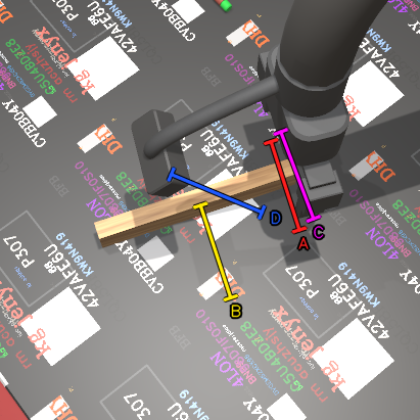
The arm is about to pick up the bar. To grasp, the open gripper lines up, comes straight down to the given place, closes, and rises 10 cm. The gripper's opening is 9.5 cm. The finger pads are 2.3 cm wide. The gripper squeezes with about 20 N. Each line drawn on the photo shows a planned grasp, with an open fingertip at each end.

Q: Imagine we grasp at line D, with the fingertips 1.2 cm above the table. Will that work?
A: Yes.
